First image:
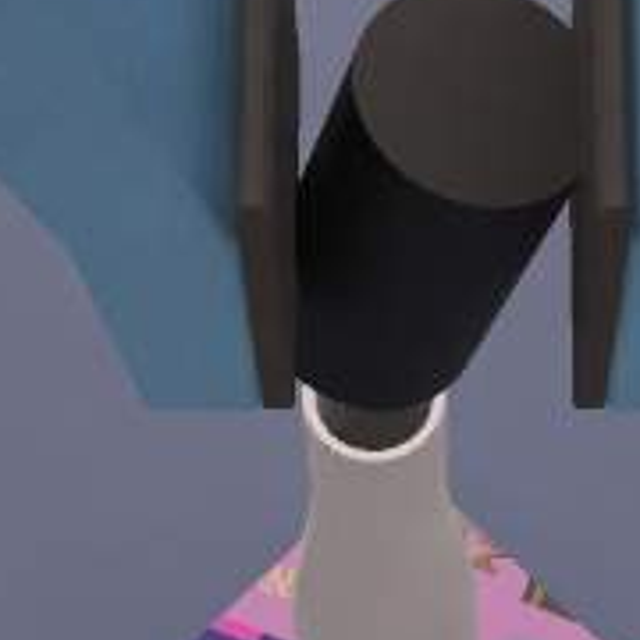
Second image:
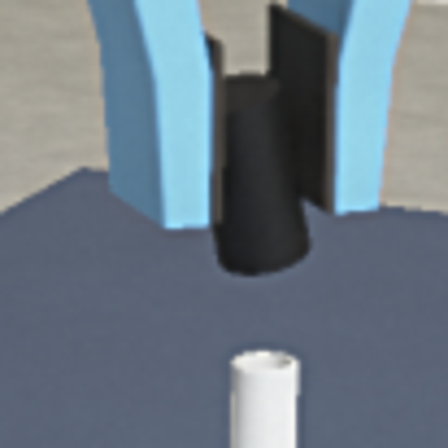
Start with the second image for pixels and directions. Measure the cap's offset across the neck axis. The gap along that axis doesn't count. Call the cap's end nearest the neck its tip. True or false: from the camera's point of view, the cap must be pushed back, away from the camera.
False
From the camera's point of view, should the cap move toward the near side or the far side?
Toward the near side.
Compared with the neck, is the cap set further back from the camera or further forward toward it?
Further back
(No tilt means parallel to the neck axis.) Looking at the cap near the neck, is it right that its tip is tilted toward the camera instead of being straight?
No
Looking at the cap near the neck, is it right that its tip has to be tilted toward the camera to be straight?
Yes
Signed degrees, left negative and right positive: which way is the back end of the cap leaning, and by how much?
-12°
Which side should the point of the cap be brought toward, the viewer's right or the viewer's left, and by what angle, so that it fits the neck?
The viewer's left, 12°
